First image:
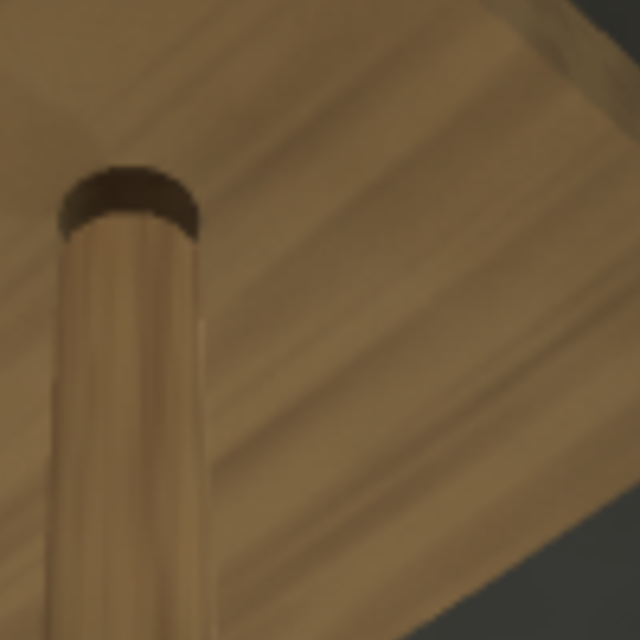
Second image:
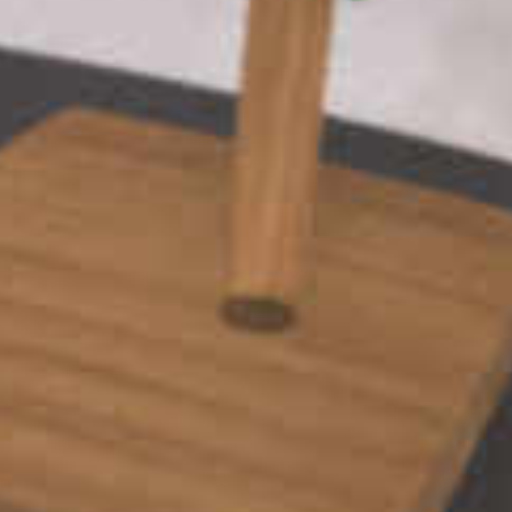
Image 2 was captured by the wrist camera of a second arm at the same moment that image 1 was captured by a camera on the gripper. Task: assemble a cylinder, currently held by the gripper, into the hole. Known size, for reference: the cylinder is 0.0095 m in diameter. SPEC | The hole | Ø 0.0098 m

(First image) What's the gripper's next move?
It's lined up and straight, so slide it straight in.
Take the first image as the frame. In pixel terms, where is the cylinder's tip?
(129, 268)
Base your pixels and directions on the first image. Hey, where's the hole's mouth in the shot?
(129, 222)
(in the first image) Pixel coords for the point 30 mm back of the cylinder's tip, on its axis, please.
(129, 616)
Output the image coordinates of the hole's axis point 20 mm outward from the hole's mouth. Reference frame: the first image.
(129, 428)
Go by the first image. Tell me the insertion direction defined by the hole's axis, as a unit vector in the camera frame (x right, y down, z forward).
[0.00, -0.58, 0.81]
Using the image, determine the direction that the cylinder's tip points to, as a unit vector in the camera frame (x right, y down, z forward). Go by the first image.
[0.00, -0.58, 0.81]
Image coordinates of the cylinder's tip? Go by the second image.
(261, 278)
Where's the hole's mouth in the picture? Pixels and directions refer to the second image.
(257, 314)
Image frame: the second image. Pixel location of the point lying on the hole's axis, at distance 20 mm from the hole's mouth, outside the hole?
(274, 163)
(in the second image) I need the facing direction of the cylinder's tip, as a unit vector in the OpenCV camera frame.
[-0.07, 0.75, 0.66]
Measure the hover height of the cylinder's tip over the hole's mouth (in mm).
5 mm
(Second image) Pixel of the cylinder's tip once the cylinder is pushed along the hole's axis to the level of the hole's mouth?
(257, 314)
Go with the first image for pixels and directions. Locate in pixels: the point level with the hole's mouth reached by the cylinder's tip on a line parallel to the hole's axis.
(129, 222)
